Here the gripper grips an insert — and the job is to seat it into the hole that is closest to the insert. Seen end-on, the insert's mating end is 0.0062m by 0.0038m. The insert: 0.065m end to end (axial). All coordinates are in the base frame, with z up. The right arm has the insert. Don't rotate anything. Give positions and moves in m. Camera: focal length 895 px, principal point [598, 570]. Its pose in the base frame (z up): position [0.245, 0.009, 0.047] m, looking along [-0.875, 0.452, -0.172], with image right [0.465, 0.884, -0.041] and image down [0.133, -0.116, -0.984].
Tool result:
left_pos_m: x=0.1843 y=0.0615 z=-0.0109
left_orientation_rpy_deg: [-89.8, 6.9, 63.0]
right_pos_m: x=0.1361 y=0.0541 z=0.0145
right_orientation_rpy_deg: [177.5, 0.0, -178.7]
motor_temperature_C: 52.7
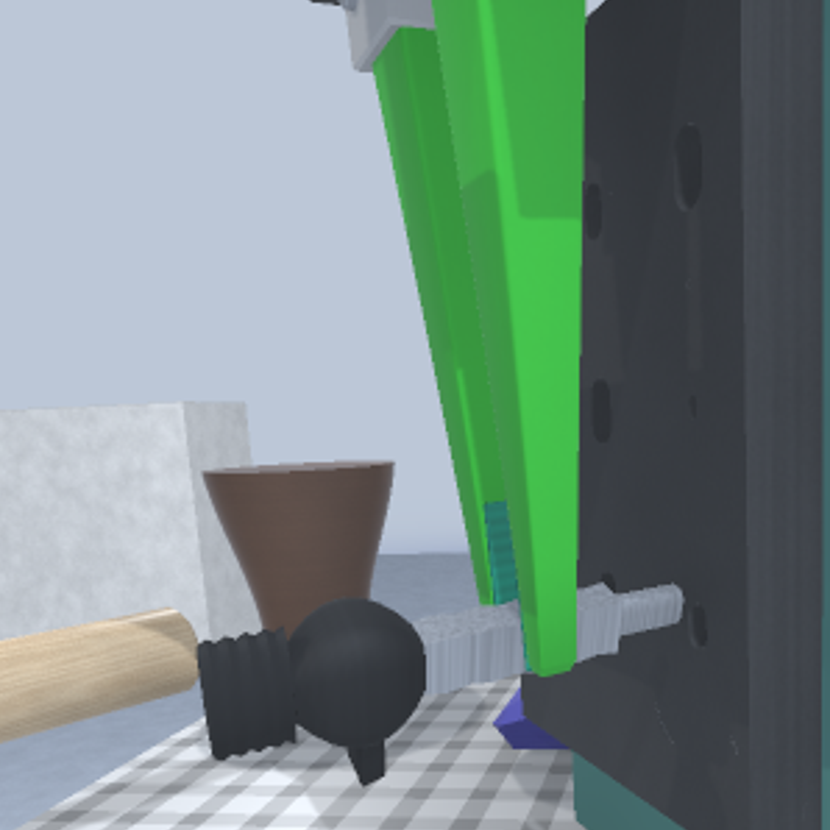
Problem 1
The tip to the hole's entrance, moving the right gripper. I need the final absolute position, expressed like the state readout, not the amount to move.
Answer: x=0.1392 y=0.0559 z=0.0113
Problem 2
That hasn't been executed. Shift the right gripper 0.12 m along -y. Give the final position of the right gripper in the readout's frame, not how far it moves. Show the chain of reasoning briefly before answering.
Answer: Now at x=0.1361 y=0.0541 z=0.0145
Move by x=0.0000 y=-0.1200 z=0.0000
x: 0.1361 + 0.0000 = 0.1361
y: 0.0541 - 0.1200 = -0.0659
z: 0.0145 + 0.0000 = 0.0145
Answer: x=0.1361 y=-0.0659 z=0.0145
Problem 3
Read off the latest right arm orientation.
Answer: [177.5, 0.0, -178.7]
